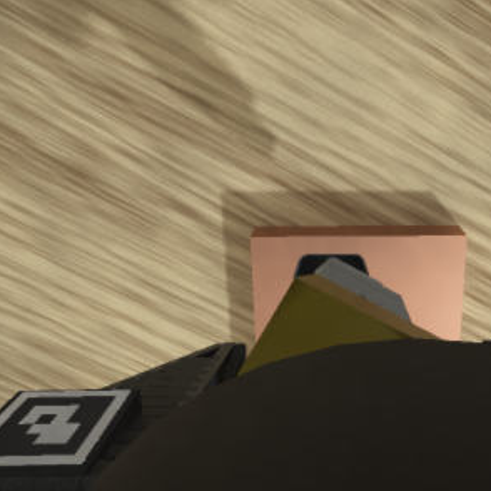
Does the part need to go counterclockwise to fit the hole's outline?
Yes
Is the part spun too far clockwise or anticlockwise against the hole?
clockwise
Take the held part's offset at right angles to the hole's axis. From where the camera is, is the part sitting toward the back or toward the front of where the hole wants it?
front
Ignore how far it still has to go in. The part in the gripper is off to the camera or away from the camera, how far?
To the camera, 7 mm.
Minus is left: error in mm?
6 mm
